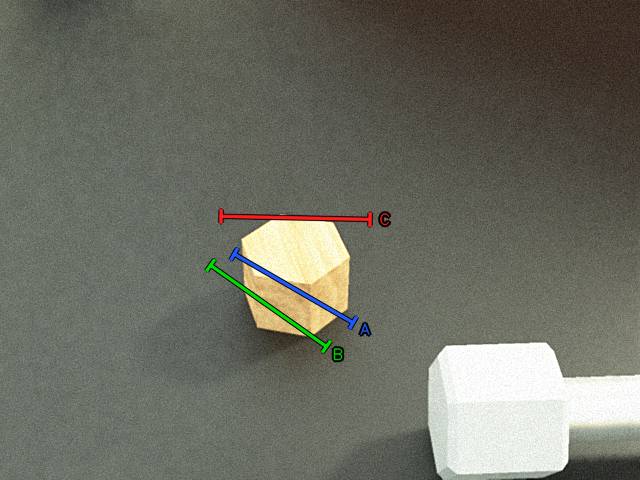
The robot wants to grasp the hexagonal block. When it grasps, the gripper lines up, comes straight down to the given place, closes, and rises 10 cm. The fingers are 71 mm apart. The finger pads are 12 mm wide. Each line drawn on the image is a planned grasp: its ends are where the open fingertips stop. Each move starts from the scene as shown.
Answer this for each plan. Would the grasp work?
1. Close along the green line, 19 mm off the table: No.
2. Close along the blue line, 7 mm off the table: Yes.
